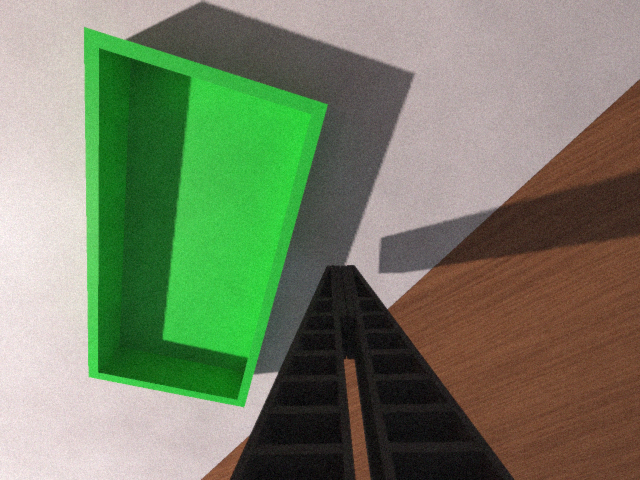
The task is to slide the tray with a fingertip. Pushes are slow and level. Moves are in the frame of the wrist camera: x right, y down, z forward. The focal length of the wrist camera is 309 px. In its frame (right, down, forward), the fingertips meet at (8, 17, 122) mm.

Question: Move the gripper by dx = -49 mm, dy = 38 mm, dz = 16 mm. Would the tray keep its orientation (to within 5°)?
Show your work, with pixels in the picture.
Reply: The push goes from (340, 283) to (227, 363).
In the picture, it goes mostly left.
The center of mass is at (197, 251). Projected to the push's height, it's at (189, 261).
The push's line passes below the center of mass.
Pushing left, below the center of mass, turns it clockwise.
Answer: No.
